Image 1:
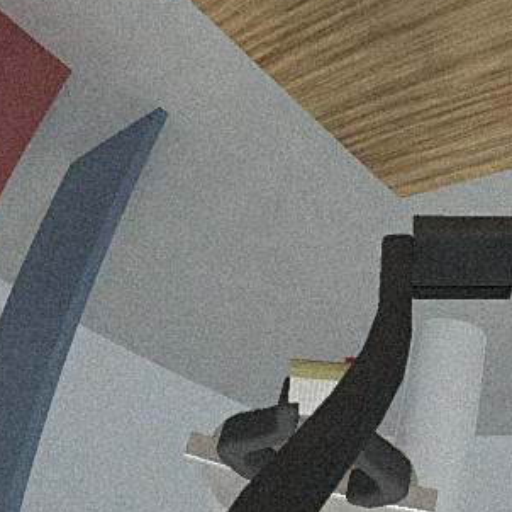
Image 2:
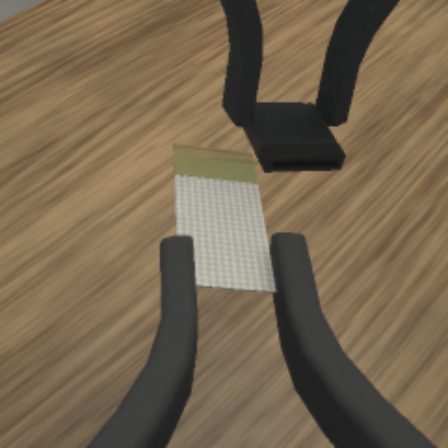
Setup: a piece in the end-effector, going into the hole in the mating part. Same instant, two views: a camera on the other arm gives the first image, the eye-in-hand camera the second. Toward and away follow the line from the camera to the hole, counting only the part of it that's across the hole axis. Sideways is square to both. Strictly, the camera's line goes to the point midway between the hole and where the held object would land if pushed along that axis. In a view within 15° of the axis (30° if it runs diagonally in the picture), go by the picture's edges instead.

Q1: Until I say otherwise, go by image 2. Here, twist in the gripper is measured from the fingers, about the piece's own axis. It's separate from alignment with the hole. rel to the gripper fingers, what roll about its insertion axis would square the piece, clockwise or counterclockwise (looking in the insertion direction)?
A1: counterclockwise

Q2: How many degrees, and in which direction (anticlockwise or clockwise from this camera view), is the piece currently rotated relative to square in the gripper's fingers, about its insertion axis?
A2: 10°, clockwise

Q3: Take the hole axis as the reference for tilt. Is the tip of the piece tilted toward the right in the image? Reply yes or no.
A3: yes

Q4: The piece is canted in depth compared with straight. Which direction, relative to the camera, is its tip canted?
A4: Away from the camera

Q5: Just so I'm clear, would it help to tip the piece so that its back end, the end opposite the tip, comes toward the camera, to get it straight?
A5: No

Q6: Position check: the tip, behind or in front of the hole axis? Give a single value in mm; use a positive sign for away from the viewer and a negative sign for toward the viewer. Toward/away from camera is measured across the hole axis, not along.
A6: -26.7

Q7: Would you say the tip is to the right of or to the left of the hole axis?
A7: Left
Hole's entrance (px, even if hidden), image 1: (461, 290)
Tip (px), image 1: (328, 362)
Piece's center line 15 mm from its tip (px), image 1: (323, 386)
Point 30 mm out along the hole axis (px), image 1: (452, 348)
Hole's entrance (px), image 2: (306, 164)
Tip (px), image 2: (212, 148)
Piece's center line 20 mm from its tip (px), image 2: (220, 215)
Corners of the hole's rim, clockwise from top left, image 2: (273, 162), (339, 160), (337, 166), (272, 168)
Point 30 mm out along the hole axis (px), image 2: (354, 254)
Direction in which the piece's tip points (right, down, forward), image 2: [-0.01, -0.67, 0.74]
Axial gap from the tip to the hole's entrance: 9.8 mm
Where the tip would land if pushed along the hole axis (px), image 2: (201, 120)
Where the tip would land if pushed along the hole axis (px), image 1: (322, 343)
